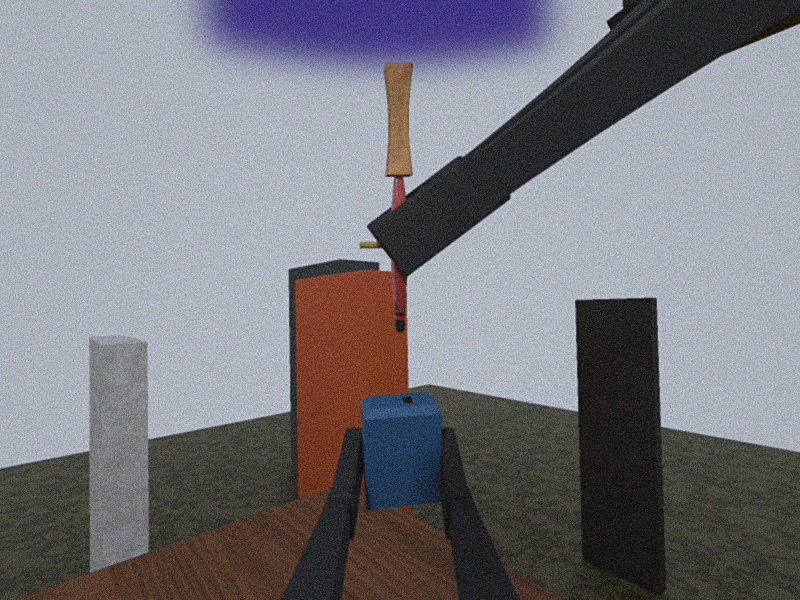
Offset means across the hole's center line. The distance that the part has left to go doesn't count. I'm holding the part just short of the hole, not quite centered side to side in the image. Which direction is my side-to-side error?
Leftward.
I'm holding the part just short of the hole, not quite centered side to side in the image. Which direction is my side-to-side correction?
Rightward.
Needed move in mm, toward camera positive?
-8 mm
